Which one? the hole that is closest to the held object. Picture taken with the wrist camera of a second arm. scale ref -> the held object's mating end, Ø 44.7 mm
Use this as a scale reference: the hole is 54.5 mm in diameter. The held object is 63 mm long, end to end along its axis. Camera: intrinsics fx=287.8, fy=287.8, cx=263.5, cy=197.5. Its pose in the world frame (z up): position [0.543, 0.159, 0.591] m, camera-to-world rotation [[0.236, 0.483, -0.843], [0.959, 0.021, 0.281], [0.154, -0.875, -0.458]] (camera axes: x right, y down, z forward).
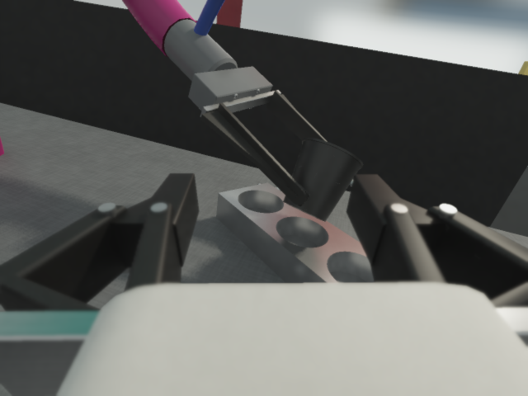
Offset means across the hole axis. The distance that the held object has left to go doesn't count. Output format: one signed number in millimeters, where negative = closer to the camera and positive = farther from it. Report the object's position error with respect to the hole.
-5.1

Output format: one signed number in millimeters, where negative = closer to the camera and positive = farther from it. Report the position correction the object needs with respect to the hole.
5.1

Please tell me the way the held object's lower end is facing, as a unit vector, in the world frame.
[0.34, -0.40, -0.85]

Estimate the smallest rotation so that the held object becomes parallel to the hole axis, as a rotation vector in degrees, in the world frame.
[24, 20, 0]

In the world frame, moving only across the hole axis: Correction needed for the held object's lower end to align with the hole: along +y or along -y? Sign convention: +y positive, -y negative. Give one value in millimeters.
5.1

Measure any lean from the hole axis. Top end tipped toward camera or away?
away

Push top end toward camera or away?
toward

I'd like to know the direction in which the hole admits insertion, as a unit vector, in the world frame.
[0.00, 0.00, -1.00]

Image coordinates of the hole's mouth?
(302, 230)

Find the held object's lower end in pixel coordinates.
(303, 211)

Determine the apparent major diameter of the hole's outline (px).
54 px

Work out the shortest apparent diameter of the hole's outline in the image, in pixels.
29 px

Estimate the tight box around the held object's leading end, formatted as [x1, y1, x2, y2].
[283, 201, 325, 221]

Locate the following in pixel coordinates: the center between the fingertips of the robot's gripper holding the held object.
(327, 185)

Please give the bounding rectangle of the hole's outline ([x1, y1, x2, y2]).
[276, 216, 328, 247]

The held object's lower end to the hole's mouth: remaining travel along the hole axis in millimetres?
24.6 mm

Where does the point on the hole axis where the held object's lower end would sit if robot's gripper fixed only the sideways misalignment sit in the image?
(307, 210)

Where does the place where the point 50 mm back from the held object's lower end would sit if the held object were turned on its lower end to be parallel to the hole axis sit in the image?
(316, 163)
